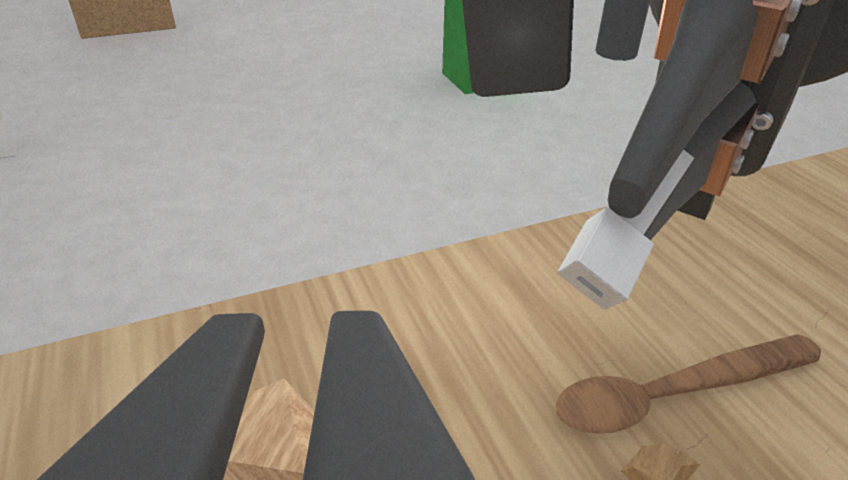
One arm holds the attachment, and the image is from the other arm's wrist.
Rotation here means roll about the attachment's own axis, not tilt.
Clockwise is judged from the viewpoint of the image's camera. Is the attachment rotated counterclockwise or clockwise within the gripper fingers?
Clockwise
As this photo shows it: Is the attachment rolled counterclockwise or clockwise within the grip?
Clockwise
